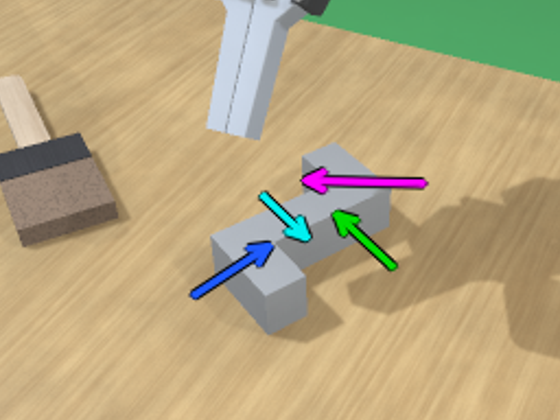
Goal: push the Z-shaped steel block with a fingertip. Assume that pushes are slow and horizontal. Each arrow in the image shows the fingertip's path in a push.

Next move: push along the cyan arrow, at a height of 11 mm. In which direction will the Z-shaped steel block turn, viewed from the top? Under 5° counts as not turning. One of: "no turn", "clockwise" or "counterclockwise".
no turn
